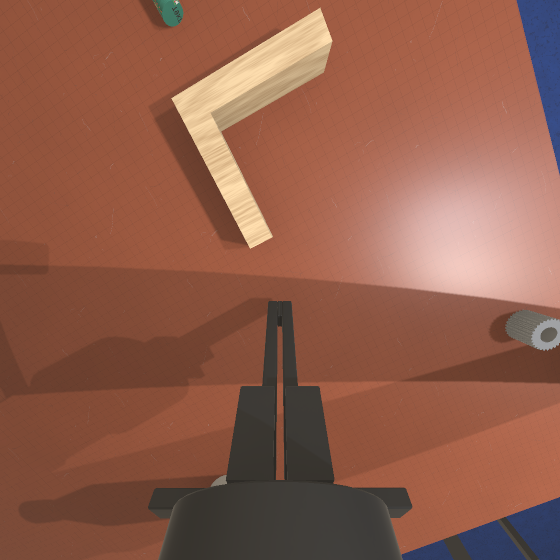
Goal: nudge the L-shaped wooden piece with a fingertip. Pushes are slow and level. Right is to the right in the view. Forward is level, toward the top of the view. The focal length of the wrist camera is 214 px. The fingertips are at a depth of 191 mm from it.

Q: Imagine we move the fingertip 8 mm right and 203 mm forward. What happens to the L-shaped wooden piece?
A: It slides, and turns counterclockwise by about 50° (seen from above).
